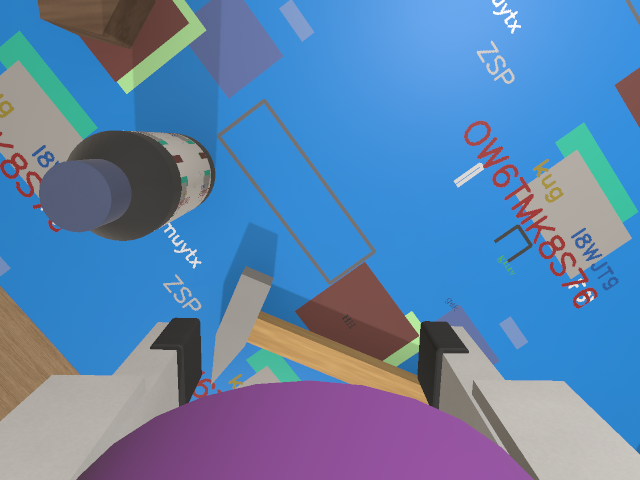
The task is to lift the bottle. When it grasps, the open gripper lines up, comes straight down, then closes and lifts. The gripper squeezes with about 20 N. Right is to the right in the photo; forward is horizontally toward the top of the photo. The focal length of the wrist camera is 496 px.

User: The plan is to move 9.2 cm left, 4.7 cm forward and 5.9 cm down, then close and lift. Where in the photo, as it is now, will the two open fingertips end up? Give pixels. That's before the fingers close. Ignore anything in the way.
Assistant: (14, 191) and (185, 194)

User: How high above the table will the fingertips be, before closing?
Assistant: 12.2 cm

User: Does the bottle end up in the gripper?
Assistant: Yes

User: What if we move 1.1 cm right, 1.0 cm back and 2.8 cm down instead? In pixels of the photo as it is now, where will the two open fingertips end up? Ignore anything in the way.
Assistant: (246, 343) and (431, 345)

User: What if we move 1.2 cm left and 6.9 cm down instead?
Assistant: (209, 288) and (364, 291)

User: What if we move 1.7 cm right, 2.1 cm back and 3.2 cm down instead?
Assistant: (262, 363) and (441, 366)

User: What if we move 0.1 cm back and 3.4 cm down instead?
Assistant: (220, 315) and (401, 318)

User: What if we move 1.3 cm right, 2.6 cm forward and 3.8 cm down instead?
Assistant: (251, 249) and (433, 252)

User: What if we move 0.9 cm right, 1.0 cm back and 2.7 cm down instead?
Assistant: (239, 342) and (425, 345)
